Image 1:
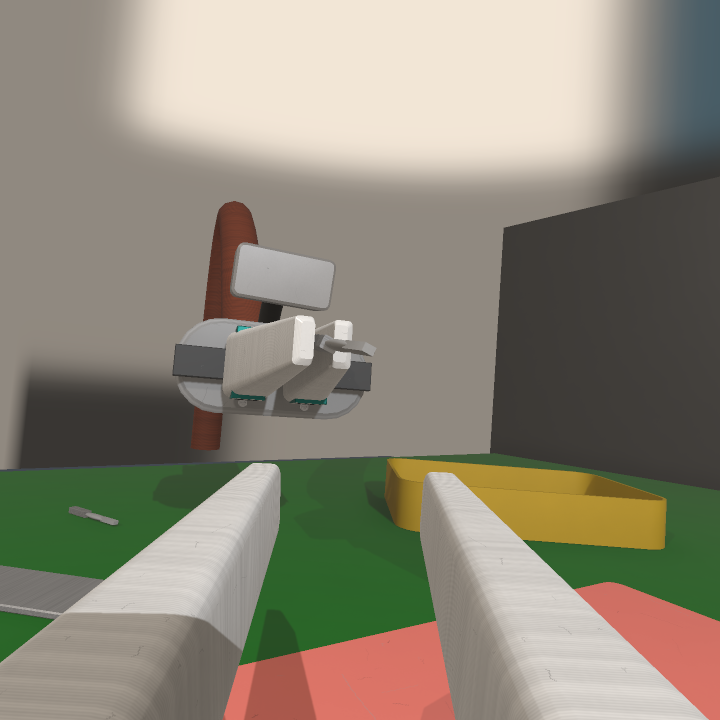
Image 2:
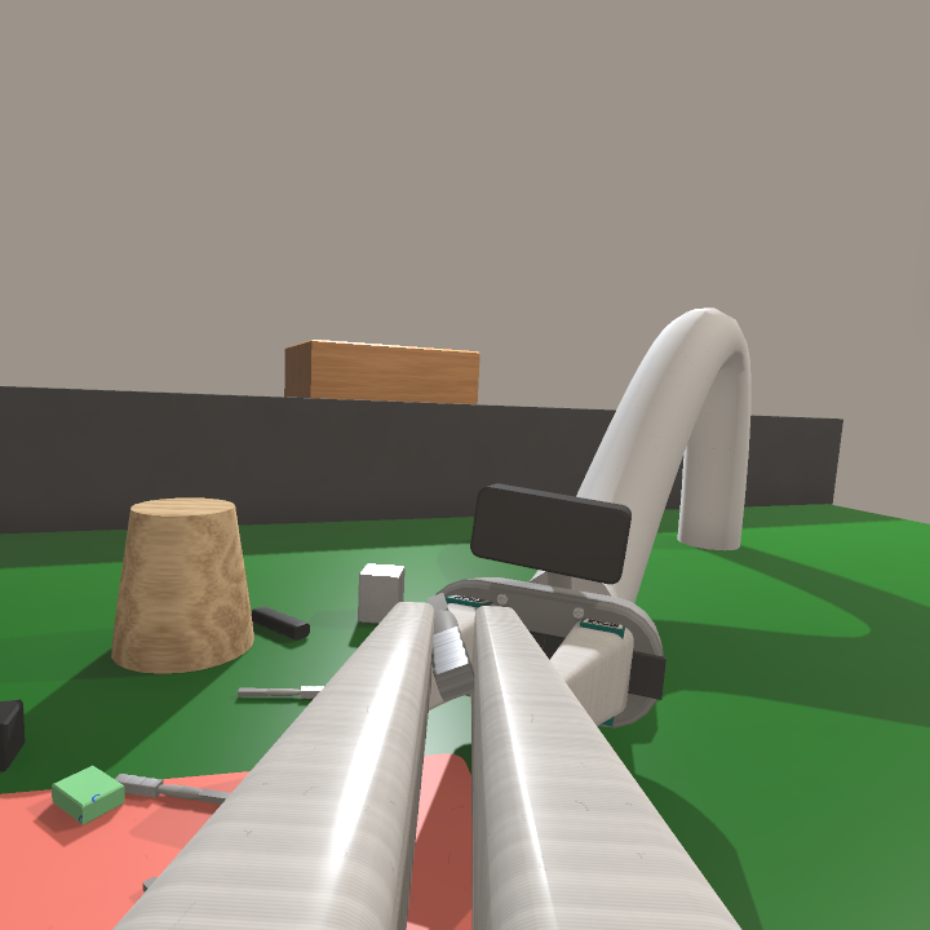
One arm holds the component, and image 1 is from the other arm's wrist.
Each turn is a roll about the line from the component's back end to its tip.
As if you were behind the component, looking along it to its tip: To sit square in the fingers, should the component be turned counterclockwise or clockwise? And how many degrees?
clockwise, 21 deg
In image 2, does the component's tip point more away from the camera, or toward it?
away
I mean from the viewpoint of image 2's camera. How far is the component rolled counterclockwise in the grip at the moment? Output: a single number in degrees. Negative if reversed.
21
